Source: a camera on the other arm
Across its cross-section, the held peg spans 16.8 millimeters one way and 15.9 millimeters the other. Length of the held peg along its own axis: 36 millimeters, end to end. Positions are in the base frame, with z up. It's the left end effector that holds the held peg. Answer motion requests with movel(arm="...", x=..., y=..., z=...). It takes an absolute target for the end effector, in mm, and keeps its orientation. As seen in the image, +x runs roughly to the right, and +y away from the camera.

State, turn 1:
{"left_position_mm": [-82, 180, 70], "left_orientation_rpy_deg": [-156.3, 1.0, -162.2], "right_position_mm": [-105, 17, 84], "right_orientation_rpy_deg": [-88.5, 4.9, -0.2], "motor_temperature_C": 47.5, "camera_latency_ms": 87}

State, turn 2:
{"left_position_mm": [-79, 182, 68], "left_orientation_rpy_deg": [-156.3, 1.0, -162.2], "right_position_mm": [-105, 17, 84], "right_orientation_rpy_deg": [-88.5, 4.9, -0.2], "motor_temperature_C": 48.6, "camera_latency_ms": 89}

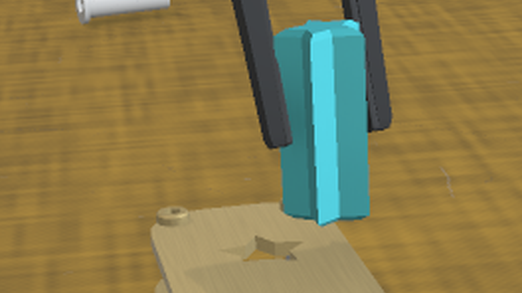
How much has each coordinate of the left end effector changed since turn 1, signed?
[3, 2, -2]
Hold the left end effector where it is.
movel(arm="left", x=-79, y=182, z=68)
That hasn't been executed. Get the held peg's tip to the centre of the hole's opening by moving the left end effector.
movel(arm="left", x=-92, y=184, z=61)
